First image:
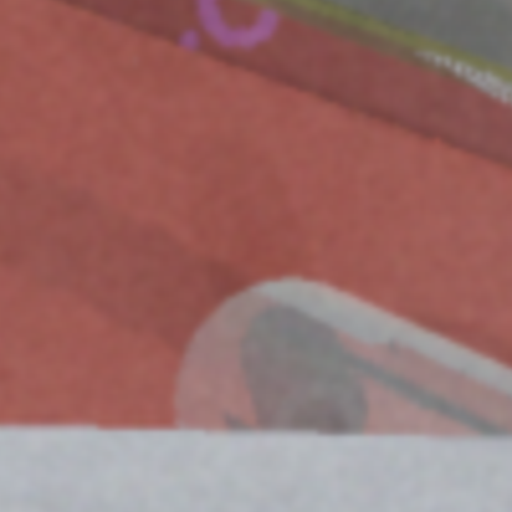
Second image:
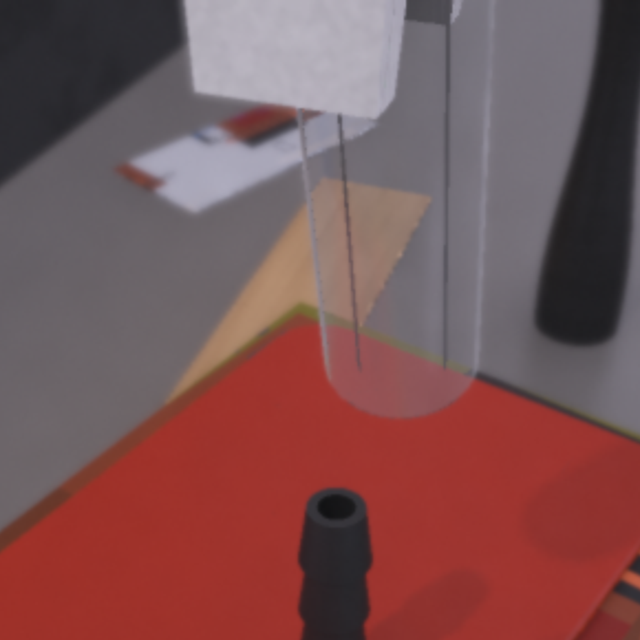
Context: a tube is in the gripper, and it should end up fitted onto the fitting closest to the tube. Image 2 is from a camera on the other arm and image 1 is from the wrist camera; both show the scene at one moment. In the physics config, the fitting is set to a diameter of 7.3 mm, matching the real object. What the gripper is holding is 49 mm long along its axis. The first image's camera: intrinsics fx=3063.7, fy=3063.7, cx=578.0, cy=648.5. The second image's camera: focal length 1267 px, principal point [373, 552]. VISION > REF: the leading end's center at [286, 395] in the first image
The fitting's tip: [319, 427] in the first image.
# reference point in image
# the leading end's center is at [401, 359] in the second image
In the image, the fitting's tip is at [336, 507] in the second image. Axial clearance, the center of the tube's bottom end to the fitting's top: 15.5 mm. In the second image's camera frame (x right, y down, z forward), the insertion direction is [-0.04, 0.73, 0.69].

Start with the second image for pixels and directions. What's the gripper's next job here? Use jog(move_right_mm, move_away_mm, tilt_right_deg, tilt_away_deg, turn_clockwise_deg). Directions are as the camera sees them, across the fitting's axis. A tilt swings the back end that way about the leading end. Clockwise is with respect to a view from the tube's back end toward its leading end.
jog(-5.3, -2.0, 4, 15, 0)
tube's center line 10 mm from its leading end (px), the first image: [346, 429]
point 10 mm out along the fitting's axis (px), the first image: [331, 458]
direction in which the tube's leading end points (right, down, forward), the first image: [-0.41, -0.26, 0.88]
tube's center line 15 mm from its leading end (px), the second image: [397, 230]
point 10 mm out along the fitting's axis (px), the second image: [338, 422]
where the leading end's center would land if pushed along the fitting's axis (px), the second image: [393, 495]
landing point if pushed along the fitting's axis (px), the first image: [270, 351]
